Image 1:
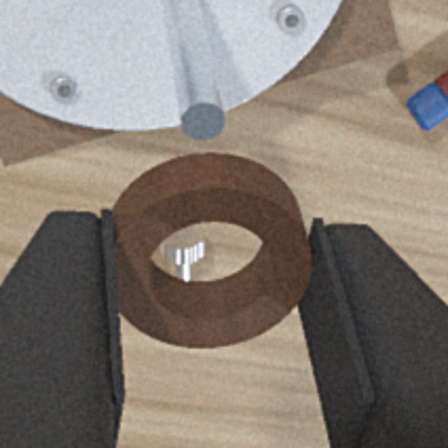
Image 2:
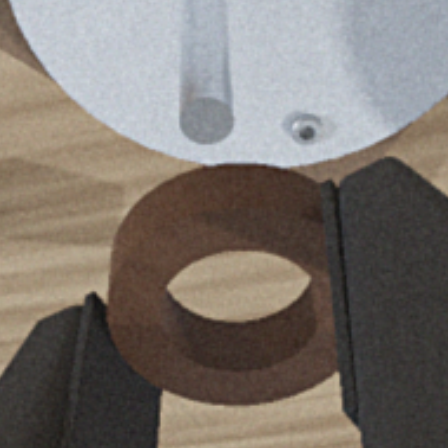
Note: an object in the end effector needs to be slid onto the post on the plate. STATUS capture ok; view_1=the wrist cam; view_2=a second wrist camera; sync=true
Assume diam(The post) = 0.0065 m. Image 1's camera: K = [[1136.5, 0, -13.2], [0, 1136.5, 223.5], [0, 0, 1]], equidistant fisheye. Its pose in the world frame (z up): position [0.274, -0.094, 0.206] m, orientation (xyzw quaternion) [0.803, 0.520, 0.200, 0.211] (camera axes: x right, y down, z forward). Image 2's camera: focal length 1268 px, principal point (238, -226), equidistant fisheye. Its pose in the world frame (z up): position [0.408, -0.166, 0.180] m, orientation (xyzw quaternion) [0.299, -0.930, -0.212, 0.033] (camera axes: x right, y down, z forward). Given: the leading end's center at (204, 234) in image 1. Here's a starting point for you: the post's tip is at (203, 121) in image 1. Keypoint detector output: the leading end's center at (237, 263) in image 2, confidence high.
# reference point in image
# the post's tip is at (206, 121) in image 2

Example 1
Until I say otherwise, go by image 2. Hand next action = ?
It's lined up and straight, so push it straight on.
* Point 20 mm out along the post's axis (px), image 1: (217, 203)
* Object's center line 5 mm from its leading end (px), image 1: (208, 259)
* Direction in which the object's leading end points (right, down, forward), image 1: [0.06, -0.60, 0.80]
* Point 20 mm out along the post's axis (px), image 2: (209, 223)
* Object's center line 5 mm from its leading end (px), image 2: (239, 296)
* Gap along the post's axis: 27.7 mm
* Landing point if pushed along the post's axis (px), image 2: (229, 115)
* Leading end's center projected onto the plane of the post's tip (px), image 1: (185, 116)
